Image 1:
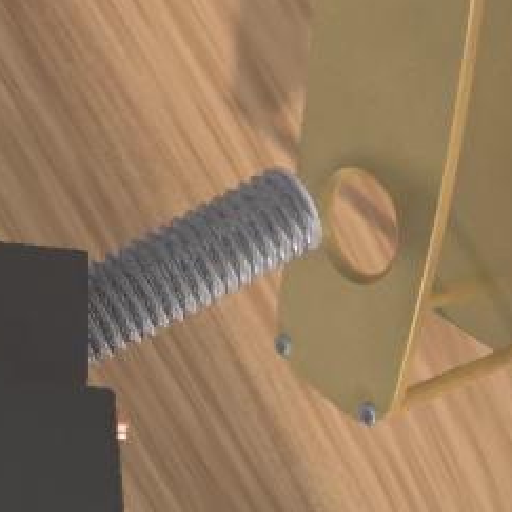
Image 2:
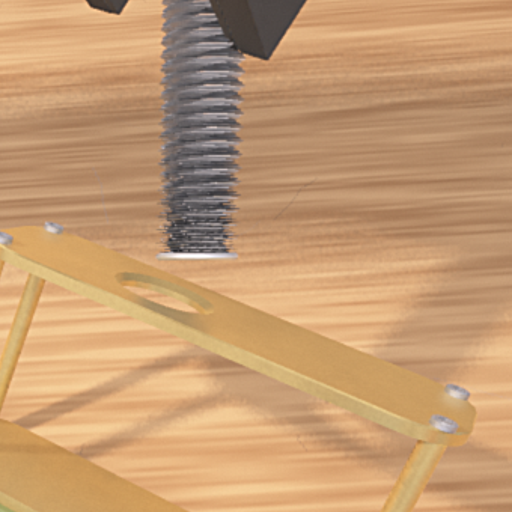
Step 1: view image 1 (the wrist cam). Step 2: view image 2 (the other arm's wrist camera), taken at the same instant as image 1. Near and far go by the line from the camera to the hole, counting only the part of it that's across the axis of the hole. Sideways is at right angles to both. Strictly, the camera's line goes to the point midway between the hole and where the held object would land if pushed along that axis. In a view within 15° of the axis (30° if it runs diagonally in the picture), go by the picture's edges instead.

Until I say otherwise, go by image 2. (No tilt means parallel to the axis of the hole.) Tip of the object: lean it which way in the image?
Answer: Left

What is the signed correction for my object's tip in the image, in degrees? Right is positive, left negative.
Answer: -20°

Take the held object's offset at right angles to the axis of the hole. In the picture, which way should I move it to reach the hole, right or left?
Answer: left

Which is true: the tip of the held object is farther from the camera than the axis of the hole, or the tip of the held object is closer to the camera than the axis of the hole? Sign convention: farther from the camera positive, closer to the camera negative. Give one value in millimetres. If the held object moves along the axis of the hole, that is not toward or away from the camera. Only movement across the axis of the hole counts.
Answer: +9.6

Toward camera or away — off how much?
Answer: 9.6 mm away from the camera.

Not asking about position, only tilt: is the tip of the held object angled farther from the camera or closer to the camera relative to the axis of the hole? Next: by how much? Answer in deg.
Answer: Closer, 12 deg

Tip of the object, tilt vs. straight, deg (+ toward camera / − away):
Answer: 12°
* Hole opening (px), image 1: [356, 226]
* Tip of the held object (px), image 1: [297, 205]
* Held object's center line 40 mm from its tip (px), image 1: [131, 293]
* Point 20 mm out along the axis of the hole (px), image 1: [281, 242]
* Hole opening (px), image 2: [164, 292]
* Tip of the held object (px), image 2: [196, 259]
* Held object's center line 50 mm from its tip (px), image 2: [202, 48]
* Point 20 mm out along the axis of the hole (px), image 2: [195, 212]
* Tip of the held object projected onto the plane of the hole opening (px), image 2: [184, 289]
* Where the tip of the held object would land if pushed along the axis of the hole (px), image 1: [325, 200]

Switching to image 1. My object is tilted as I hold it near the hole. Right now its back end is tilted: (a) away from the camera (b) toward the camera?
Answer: a

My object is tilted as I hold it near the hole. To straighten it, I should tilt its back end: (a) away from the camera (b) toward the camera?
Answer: b
